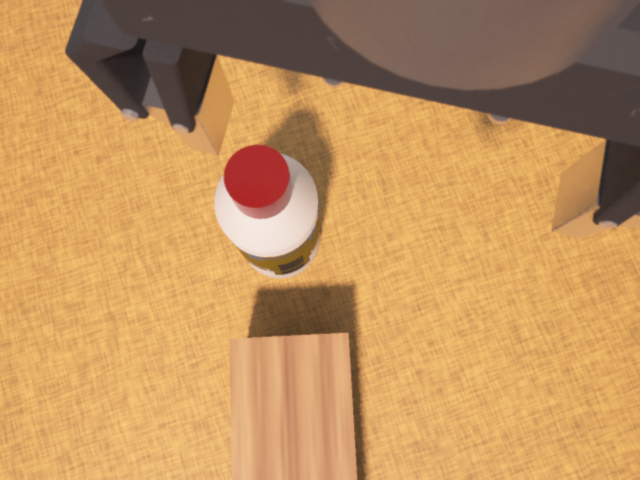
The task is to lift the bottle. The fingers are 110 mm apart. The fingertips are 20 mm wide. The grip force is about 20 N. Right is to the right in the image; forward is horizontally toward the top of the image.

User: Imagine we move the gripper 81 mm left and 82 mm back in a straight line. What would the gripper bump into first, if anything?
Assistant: Nothing
